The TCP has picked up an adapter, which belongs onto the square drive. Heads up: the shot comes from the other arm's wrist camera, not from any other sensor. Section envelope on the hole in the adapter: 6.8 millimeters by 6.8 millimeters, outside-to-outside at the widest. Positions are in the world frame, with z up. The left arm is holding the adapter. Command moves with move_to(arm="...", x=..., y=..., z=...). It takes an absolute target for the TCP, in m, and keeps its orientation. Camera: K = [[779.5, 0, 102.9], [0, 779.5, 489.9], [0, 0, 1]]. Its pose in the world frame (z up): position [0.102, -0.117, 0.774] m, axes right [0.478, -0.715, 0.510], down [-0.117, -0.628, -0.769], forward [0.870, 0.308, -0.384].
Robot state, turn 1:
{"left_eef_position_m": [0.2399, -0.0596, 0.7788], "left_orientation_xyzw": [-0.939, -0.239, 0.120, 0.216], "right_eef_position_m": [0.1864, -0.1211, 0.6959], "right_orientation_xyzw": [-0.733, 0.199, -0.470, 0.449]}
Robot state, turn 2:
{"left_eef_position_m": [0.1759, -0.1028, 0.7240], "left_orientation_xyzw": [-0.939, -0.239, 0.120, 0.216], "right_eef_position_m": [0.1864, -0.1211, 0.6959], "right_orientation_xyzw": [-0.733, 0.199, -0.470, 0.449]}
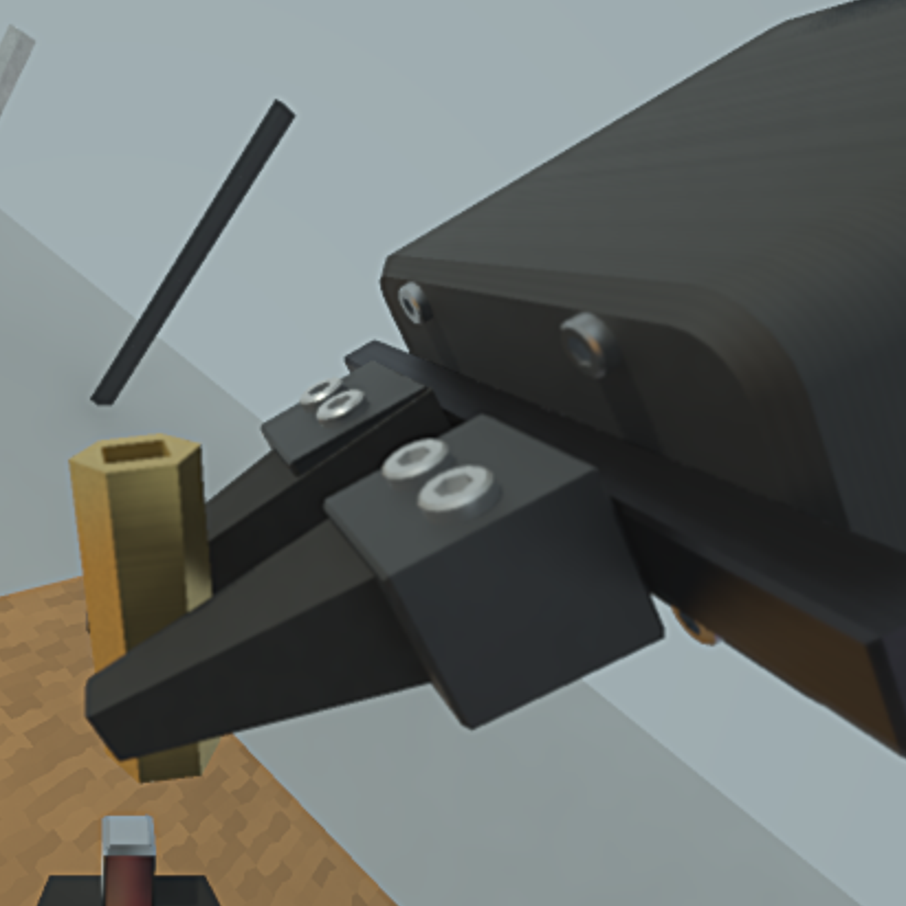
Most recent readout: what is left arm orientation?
[-0.939, -0.239, 0.120, 0.216]

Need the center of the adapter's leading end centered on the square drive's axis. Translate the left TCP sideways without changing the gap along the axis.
move_to(arm="left", x=0.1741, y=-0.1000, z=0.7220)

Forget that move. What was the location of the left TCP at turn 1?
[0.2399, -0.0596, 0.7788]

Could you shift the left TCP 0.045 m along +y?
move_to(arm="left", x=0.1759, y=-0.0578, z=0.7240)
